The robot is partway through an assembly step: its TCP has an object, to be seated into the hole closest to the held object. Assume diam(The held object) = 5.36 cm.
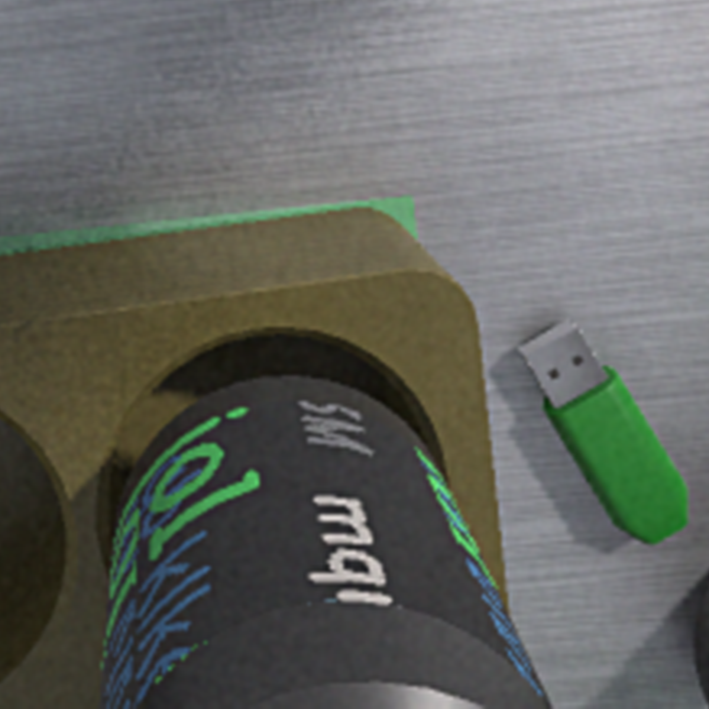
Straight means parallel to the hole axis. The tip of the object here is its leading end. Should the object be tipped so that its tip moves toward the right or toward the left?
Its tip should move toward the left.

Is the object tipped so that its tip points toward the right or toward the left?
Its tip points toward the right.

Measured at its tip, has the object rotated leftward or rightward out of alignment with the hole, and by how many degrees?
Rightward, 4°

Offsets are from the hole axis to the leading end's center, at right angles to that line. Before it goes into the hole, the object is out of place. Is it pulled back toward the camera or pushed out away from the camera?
Pushed out

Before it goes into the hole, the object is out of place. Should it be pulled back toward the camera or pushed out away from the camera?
Pulled back
